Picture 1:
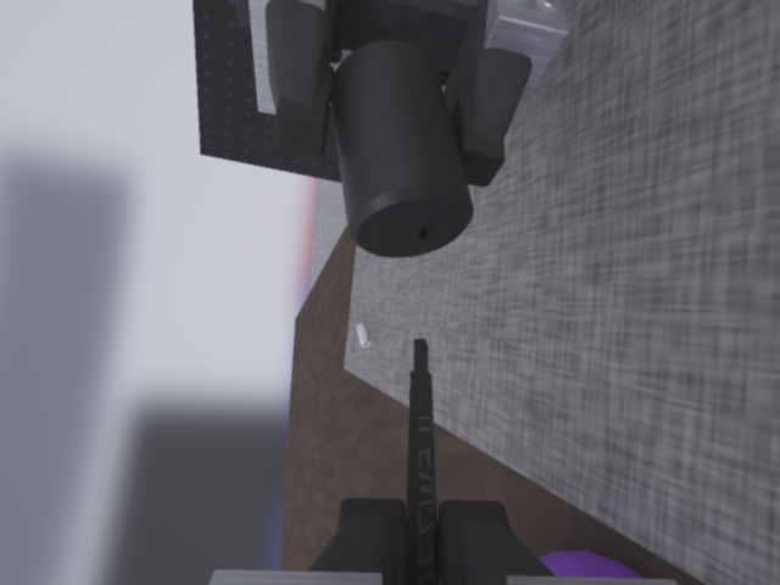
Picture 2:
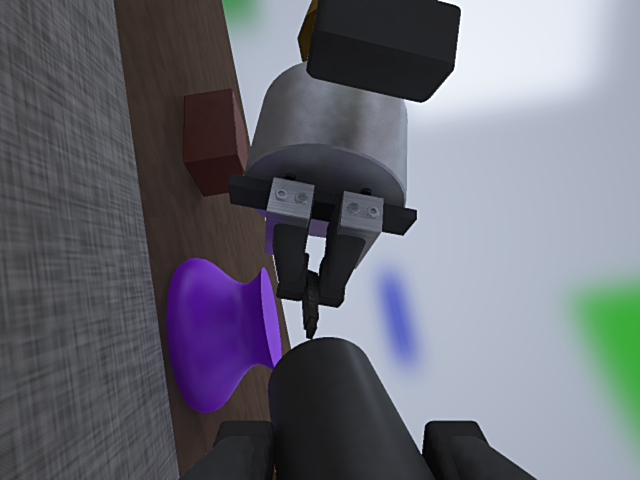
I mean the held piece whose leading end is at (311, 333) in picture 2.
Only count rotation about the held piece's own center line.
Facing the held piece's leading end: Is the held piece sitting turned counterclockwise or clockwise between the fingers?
clockwise

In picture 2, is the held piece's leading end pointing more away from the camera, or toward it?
toward
